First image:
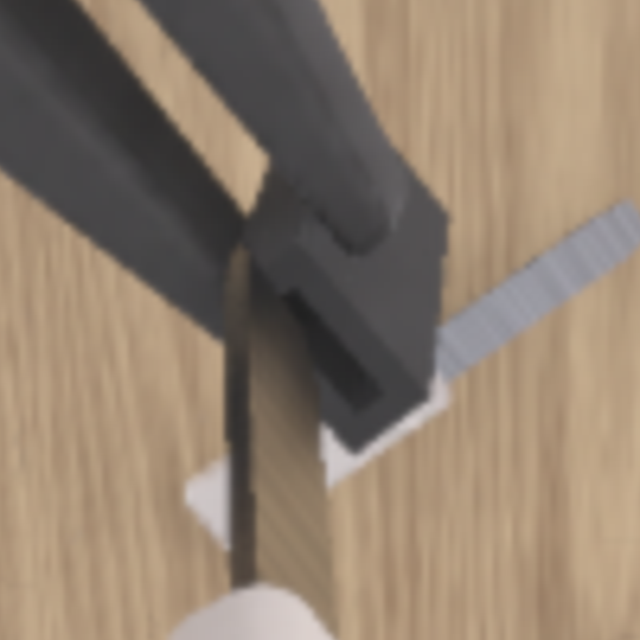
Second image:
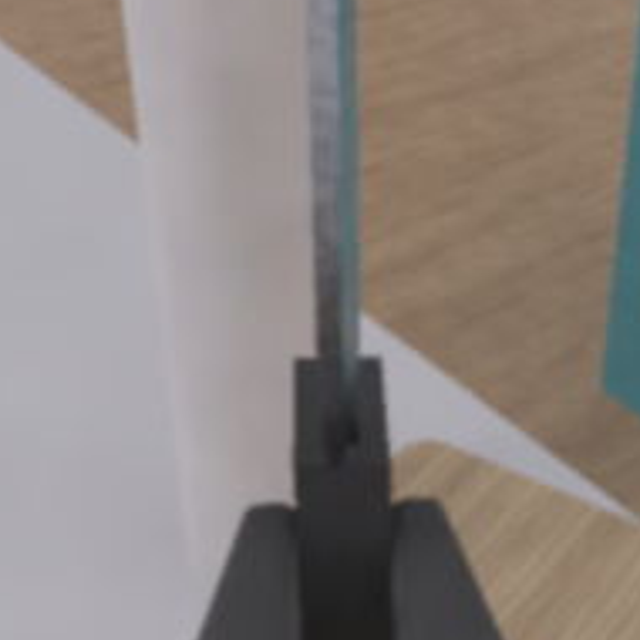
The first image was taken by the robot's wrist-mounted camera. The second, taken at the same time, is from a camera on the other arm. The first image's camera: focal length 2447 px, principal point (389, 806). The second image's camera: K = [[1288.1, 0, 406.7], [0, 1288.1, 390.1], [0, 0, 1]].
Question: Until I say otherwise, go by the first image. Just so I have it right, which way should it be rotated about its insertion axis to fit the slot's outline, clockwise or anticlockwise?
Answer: Anticlockwise
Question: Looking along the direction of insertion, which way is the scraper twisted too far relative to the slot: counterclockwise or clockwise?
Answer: clockwise
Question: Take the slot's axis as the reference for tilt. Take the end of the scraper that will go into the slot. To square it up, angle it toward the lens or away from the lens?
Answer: Away from the lens
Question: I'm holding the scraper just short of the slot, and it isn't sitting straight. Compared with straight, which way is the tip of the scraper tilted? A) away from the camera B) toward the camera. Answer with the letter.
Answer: B
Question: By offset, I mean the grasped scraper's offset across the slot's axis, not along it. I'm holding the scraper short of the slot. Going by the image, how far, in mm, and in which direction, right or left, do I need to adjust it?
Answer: 5.6 mm, right
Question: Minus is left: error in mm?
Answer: -5.6 mm
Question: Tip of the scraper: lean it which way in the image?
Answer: Right
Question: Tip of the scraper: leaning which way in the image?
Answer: Left
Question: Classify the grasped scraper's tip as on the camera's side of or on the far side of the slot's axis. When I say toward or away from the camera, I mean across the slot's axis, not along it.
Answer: camera's side
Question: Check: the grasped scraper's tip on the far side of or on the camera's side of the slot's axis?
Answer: camera's side
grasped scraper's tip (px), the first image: (268, 289)
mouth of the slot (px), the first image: (326, 351)
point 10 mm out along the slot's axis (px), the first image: (316, 397)
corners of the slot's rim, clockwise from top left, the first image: (265, 309), (294, 286), (385, 393), (357, 415)
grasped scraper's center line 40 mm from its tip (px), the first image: (284, 579)
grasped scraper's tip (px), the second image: (341, 445)
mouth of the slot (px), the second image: (339, 406)
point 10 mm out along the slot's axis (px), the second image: (336, 308)
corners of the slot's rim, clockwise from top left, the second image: (322, 372), (354, 371), (359, 444), (323, 445)
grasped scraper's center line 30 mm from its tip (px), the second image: (333, 78)
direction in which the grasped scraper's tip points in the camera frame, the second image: [0.00, 0.92, 0.39]
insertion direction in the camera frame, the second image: [0.00, 0.83, 0.56]
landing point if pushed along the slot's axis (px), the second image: (341, 454)
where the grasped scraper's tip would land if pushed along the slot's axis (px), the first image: (269, 285)
